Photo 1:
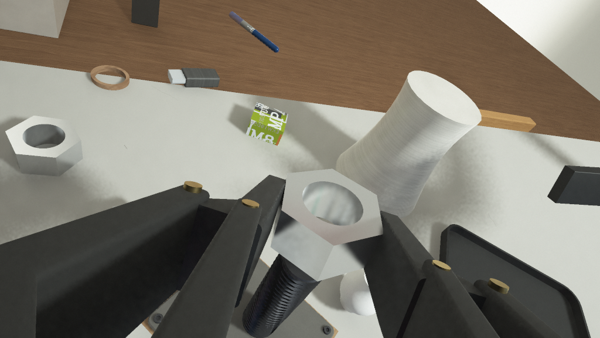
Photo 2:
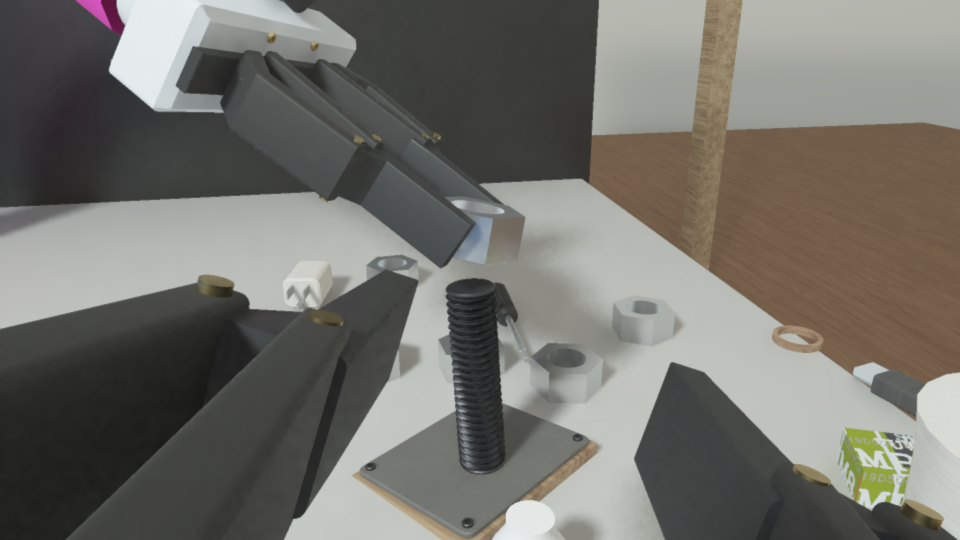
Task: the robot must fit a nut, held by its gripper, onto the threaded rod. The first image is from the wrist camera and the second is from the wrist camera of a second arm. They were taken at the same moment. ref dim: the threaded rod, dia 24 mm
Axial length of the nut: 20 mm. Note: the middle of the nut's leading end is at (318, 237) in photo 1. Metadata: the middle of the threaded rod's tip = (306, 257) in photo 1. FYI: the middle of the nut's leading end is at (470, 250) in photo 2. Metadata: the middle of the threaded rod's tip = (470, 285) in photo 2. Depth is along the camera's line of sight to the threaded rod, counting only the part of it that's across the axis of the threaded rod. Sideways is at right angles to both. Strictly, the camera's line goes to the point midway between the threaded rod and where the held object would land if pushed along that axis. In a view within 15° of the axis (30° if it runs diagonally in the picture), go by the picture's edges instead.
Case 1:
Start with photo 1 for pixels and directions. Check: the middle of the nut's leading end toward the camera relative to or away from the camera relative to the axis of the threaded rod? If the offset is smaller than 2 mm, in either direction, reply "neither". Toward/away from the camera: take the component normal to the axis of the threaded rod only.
neither
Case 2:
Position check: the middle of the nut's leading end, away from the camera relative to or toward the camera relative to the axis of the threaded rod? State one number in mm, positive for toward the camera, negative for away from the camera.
-0.6
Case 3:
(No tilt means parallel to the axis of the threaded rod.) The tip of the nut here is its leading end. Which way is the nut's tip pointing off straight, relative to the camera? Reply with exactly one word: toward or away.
toward
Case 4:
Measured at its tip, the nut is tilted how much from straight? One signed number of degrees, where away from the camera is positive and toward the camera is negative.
-9°
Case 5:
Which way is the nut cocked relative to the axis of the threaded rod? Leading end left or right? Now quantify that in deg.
right, 10°
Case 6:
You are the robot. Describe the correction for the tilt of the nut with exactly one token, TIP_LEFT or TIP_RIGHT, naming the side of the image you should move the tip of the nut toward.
TIP_LEFT
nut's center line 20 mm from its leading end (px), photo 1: (332, 202)
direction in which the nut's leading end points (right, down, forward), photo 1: [-0.25, 0.78, 0.58]
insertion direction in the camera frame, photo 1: [-0.31, 0.62, 0.72]
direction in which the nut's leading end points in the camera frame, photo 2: [-0.16, 0.95, 0.27]
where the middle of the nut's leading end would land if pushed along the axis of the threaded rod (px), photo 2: (472, 285)
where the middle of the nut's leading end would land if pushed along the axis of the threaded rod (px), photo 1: (305, 254)
